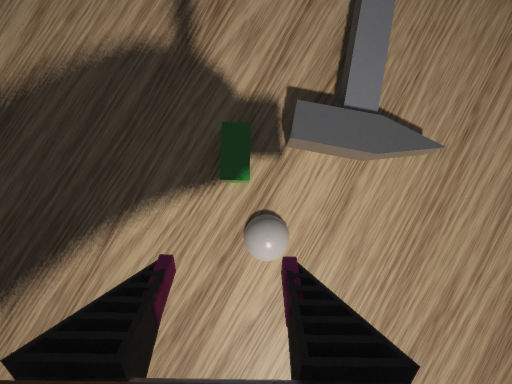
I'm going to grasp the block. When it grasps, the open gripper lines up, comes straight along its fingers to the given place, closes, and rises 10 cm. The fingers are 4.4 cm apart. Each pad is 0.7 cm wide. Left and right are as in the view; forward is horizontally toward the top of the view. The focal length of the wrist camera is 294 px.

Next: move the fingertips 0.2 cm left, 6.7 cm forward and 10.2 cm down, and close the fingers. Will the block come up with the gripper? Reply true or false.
true

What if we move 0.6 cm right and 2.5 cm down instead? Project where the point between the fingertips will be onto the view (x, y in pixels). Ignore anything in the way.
(244, 254)

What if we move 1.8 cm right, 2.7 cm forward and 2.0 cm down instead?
(268, 200)
